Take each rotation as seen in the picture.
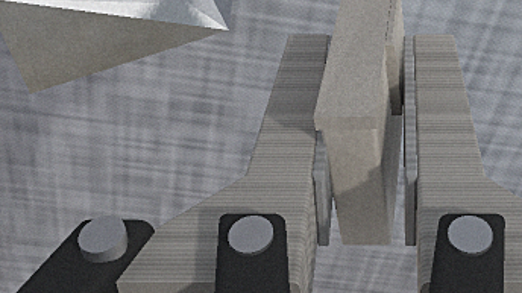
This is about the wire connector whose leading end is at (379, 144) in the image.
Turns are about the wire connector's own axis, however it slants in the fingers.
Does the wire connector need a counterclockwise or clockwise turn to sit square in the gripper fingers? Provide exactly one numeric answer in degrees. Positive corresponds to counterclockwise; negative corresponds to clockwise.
+4
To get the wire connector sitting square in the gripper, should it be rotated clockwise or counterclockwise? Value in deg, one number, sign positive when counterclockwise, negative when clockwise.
+4
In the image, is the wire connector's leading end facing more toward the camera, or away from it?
Away
